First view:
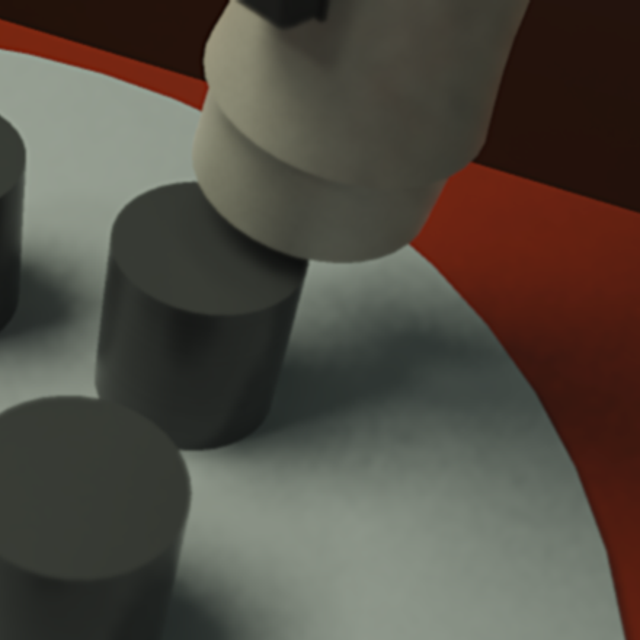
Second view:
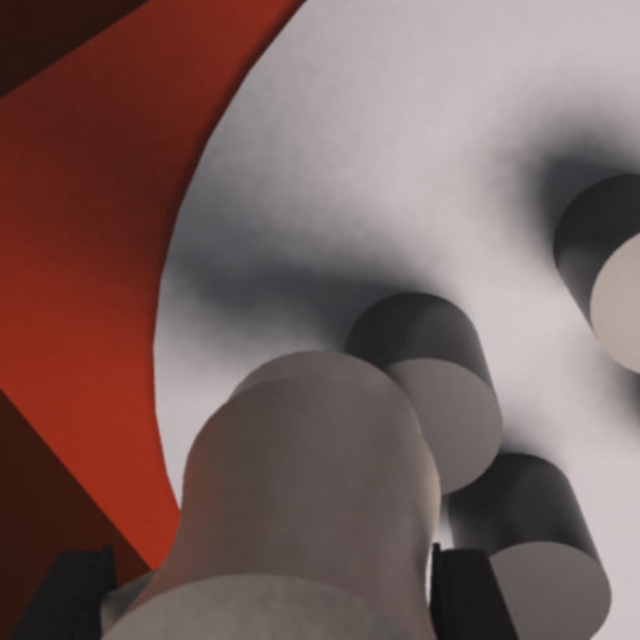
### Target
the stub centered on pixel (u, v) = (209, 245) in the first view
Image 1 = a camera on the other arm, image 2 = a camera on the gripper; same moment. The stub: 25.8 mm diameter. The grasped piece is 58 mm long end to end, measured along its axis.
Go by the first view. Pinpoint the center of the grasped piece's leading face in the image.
(310, 174)
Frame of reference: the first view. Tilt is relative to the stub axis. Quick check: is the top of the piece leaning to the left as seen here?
No.
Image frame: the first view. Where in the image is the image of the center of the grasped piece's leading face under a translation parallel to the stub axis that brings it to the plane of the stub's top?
(303, 202)
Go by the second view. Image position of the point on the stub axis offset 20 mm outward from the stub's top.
(432, 509)
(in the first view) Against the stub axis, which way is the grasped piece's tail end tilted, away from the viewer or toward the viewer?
toward
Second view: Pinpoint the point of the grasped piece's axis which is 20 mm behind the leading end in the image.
(307, 516)
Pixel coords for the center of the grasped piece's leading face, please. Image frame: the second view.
(319, 446)
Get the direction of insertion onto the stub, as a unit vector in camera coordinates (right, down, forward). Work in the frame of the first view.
[-0.05, 0.66, 0.75]
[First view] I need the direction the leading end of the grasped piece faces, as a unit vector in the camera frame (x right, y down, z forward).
[-0.15, 0.59, 0.79]
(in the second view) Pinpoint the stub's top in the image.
(422, 430)
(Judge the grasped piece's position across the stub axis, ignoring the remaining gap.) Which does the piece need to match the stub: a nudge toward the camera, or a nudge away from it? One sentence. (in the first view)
It needs a nudge toward the camera.
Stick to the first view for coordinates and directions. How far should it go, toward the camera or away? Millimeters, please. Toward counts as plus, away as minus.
+12.3 mm
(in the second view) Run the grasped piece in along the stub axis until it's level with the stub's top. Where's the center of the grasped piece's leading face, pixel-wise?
(320, 430)
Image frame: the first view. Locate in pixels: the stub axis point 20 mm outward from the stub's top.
(233, 117)
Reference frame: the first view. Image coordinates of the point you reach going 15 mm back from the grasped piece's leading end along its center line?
(347, 85)
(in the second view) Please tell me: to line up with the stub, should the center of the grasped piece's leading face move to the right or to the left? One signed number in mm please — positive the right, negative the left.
16.4
